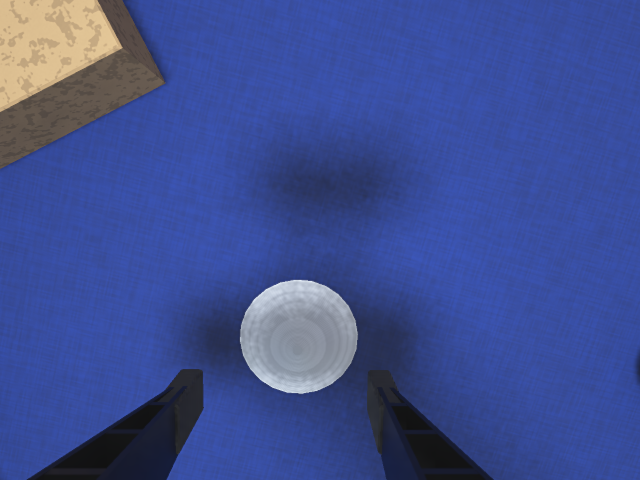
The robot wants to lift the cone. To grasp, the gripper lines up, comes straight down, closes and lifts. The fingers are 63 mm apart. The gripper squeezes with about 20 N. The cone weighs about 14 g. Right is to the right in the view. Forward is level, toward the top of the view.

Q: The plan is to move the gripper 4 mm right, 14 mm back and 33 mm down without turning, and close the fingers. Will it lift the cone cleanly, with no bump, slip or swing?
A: No.
